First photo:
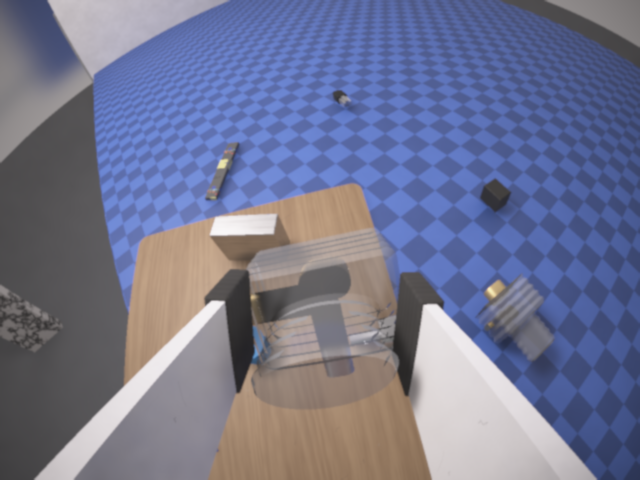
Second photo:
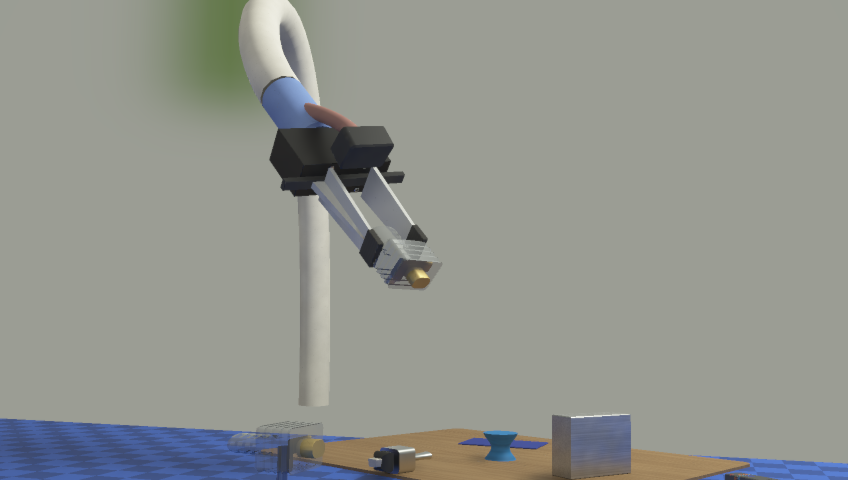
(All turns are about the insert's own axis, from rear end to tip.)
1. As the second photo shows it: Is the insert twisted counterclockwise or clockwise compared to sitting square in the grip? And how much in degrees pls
clockwise, 13 degrees
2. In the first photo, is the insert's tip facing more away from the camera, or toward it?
away
